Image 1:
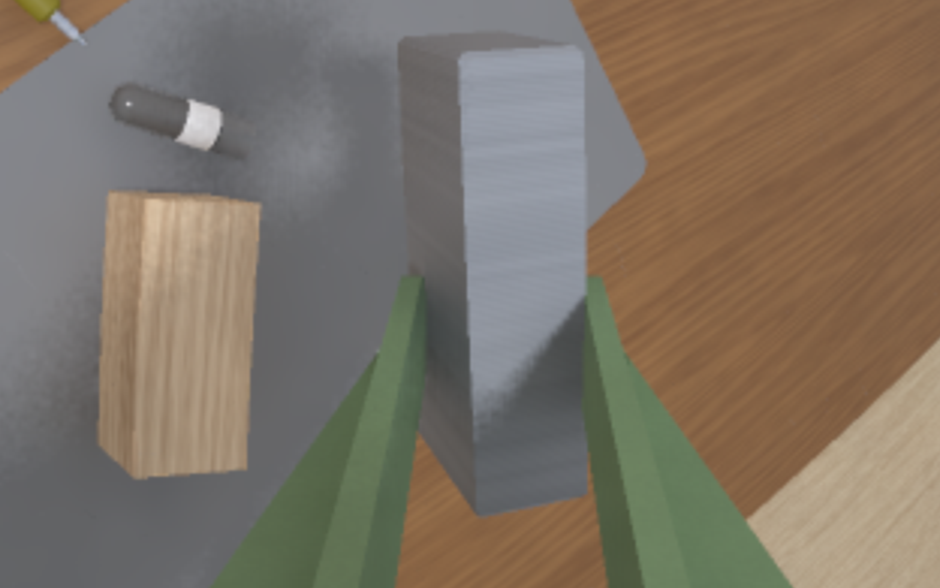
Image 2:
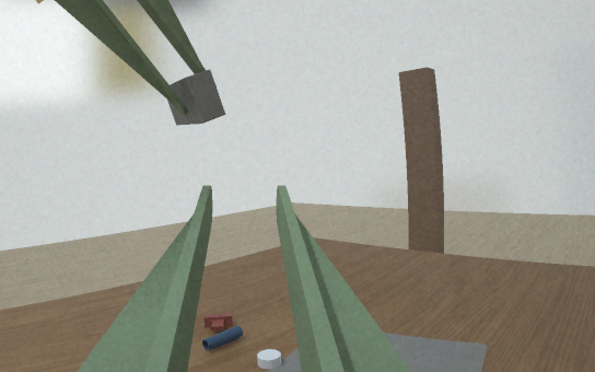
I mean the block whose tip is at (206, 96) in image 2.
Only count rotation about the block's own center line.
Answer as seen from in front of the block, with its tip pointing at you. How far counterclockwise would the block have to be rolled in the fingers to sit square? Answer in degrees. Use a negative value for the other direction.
+19.8
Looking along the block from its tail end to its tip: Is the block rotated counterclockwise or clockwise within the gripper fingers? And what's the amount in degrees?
Counterclockwise, 19.8 degrees
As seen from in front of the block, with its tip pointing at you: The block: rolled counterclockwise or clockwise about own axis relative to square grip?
Clockwise
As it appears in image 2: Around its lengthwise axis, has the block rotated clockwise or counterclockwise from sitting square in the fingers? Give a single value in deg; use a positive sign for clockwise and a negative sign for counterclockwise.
+19.8
